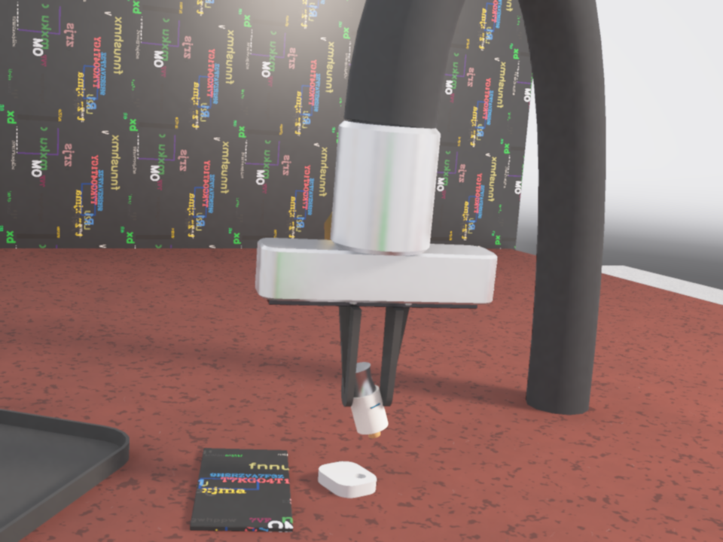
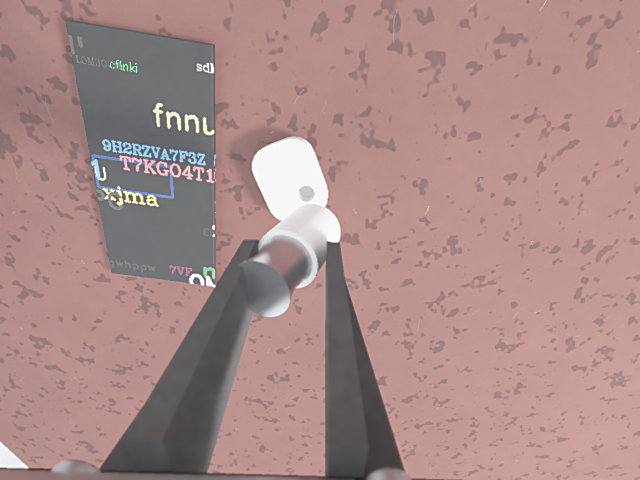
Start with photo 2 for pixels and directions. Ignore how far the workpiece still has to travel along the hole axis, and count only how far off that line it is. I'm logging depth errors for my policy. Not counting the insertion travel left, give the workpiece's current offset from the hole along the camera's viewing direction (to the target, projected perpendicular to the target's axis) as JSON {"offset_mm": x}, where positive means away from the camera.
{"offset_mm": 2}
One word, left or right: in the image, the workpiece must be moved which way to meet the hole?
left
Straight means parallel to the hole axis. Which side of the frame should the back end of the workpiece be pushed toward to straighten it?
Right
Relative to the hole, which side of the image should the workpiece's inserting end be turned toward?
Left
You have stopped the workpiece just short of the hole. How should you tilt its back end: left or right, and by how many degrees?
Right, 18°
